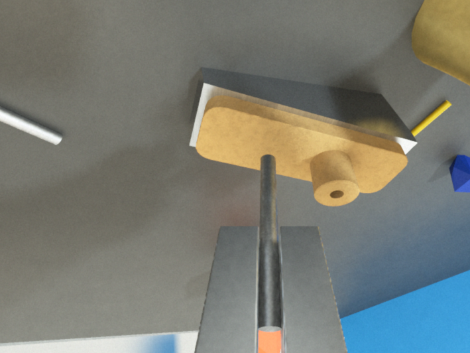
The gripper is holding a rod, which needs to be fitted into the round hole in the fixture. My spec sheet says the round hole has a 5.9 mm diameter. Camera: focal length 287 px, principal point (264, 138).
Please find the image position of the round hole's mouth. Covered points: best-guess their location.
(336, 194)
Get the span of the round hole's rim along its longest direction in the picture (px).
14
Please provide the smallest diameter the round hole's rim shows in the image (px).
8
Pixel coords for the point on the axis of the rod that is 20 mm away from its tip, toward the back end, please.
(268, 211)
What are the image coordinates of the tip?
(267, 159)
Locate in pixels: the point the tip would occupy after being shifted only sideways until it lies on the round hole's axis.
(339, 207)
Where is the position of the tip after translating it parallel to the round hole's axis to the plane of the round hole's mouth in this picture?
(267, 146)
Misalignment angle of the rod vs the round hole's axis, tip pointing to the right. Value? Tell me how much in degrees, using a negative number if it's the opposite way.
+0.1
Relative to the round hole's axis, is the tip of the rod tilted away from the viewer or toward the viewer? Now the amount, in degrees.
0.0°
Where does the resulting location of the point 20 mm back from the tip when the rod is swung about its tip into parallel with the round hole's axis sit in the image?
(268, 211)
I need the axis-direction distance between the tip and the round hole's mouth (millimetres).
6.3
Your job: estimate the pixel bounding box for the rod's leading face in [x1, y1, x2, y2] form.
[260, 154, 275, 164]
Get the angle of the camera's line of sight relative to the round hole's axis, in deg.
56.6
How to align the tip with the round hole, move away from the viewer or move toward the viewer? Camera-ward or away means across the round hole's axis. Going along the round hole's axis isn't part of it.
away
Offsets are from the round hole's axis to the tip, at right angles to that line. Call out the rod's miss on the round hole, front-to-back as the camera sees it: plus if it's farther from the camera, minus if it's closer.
-34.6 mm
